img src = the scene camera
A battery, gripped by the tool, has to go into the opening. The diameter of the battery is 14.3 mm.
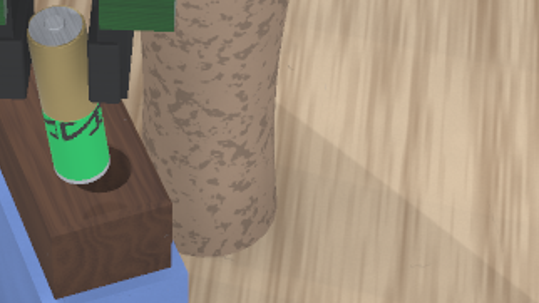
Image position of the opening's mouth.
x=99, y=167
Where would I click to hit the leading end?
x=82, y=163
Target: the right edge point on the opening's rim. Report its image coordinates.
x=131, y=166
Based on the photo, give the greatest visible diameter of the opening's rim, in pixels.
63 px
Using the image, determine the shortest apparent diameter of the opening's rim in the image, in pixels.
47 px
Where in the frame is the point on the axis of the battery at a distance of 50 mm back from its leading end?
x=55, y=25
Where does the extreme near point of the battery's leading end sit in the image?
x=82, y=184
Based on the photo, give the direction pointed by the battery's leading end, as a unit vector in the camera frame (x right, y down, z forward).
[0.15, 0.64, 0.75]
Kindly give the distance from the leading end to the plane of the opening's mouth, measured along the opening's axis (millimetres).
13.8 mm
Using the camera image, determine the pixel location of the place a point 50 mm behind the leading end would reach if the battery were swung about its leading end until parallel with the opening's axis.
x=77, y=23
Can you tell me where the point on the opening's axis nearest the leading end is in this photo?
x=99, y=132
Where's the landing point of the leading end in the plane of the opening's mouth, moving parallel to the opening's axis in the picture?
x=83, y=198
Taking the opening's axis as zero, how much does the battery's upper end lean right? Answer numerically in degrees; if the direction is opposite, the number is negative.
-5.9
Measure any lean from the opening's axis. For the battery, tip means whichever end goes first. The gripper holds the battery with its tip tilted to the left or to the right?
The tip is tilted to the right.
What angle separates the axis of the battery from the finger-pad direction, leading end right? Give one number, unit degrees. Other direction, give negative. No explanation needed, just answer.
5.9
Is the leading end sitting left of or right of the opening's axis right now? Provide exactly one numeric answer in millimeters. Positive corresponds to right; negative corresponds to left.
-4.5
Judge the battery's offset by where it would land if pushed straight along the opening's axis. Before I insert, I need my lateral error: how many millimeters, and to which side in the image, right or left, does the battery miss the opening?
4.5 mm, left
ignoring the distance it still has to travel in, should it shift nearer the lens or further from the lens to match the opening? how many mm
further from the lens, 10.5 mm
